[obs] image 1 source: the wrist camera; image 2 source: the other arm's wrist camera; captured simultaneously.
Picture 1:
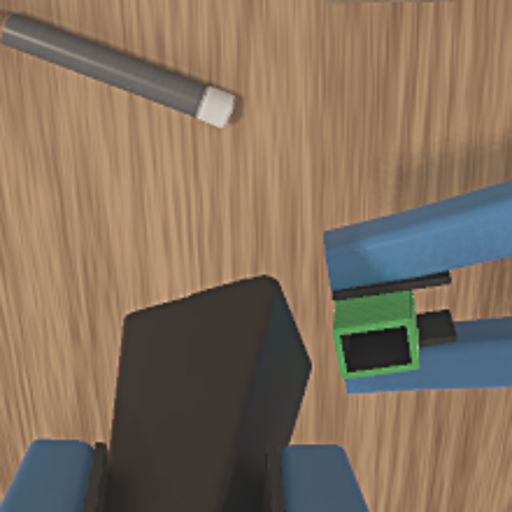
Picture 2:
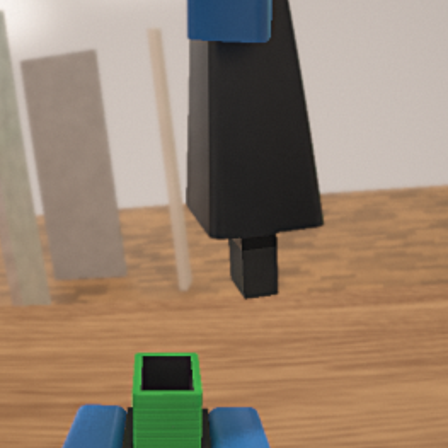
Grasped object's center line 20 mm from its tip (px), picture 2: [249, 194]
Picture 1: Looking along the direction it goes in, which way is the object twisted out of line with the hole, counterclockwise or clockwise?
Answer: It's twisted 8° counterclockwise out of line.
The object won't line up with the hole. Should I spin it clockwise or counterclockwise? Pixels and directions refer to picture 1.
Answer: Spin it 8° clockwise.
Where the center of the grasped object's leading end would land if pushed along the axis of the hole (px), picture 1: [231, 286]
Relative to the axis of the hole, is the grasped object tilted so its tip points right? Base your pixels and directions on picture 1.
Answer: No
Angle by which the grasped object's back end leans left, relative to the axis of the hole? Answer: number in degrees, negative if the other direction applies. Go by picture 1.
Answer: -3
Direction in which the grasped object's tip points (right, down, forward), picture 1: [0.14, -0.42, 0.90]
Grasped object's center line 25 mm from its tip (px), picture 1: [212, 374]
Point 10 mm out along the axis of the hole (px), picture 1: [375, 374]
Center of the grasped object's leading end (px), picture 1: [226, 300]
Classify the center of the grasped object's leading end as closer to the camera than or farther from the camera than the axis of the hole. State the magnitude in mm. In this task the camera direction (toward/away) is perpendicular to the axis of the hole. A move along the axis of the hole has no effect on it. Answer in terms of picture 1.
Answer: 9 mm closer
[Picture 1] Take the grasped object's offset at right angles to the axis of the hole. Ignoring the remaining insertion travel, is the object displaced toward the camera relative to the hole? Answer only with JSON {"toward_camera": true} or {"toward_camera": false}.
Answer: {"toward_camera": true}
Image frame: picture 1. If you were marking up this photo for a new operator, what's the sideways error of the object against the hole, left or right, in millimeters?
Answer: Left, 31 mm
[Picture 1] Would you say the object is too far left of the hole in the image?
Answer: Yes
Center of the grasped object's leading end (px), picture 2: [254, 287]
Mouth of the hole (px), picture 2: [166, 372]
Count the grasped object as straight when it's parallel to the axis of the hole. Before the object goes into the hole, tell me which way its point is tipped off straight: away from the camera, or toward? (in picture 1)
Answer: Toward
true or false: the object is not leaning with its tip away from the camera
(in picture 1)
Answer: true
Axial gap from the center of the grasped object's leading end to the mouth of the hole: 6 mm
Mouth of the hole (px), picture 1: [376, 349]
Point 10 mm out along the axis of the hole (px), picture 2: [167, 320]
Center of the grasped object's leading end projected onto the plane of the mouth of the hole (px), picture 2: [252, 315]
